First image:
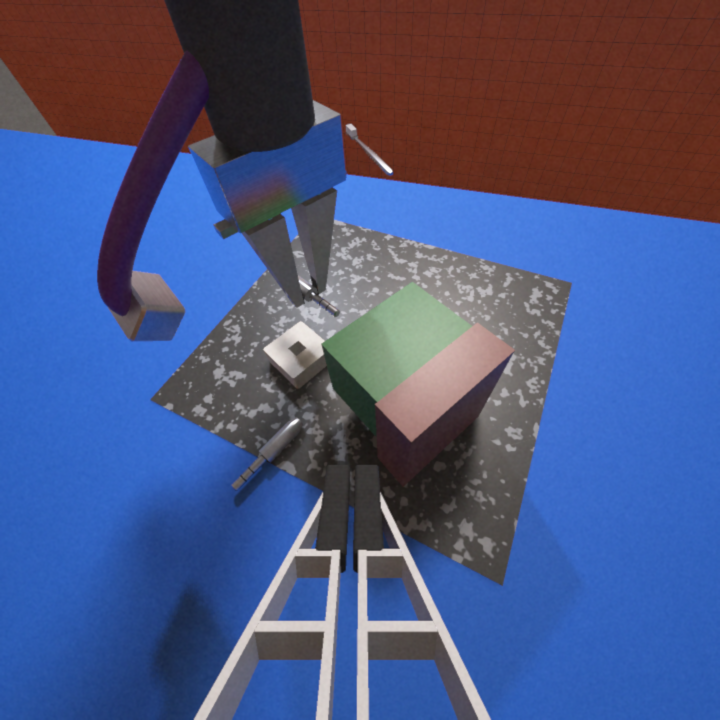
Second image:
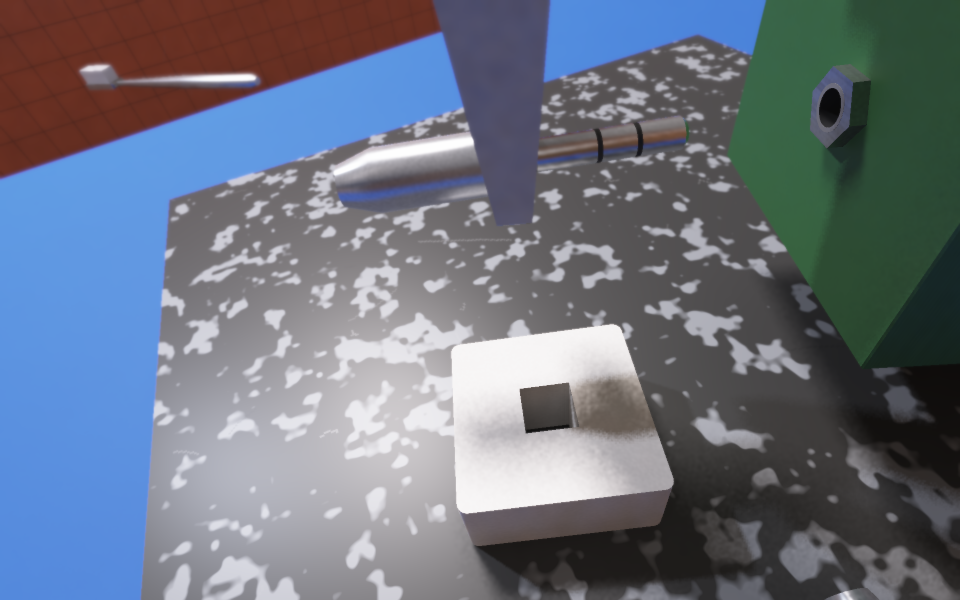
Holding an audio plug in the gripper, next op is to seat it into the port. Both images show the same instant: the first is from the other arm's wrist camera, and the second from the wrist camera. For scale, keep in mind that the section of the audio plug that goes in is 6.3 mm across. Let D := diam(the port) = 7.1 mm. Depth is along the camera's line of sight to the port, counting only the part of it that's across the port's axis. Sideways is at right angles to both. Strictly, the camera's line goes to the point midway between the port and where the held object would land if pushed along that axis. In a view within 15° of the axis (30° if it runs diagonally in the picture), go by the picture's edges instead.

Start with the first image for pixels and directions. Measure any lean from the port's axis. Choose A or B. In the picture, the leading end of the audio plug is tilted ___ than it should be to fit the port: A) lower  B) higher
B

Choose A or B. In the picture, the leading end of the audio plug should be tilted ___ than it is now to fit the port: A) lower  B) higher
A

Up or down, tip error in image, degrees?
Up 5°

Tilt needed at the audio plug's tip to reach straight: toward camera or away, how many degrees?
Toward, 3°

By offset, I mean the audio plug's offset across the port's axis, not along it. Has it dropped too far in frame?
Yes

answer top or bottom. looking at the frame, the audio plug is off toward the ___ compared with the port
bottom

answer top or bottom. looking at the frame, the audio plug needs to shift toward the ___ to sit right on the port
top
